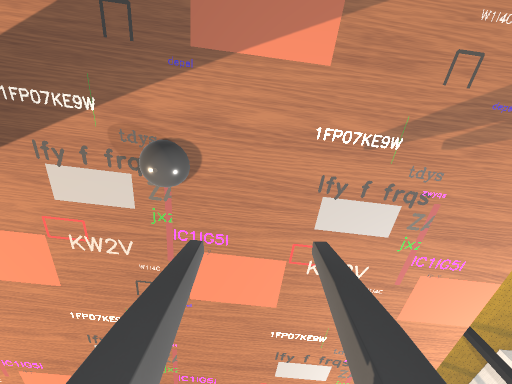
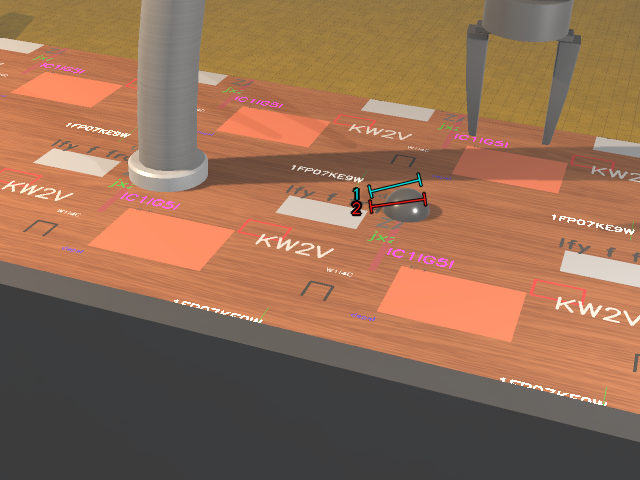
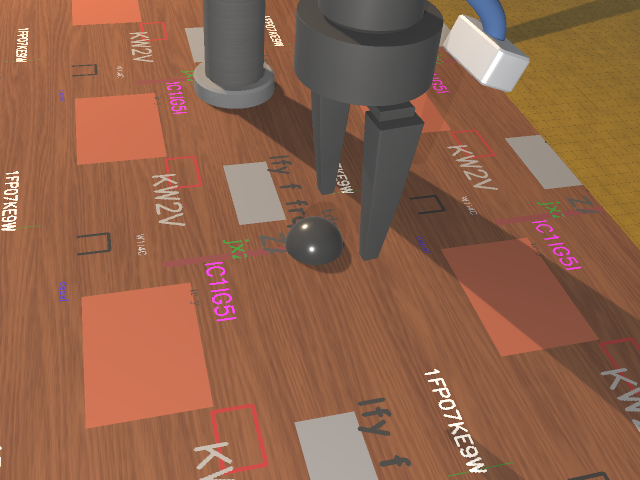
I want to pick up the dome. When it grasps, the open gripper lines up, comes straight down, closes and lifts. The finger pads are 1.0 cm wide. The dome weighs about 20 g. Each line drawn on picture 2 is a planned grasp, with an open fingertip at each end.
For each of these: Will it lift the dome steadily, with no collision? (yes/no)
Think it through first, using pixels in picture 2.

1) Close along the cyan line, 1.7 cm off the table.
Open fingertips: (370, 191) and (419, 179)
Way in: clear.
Between the pads: nothing. They close 0.5 cm to the side of it.
Answer: no
